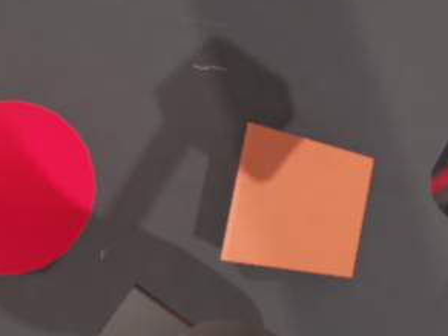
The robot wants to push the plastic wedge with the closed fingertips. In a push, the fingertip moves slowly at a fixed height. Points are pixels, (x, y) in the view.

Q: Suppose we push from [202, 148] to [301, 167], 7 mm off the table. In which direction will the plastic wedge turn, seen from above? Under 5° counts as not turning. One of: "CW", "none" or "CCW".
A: CW
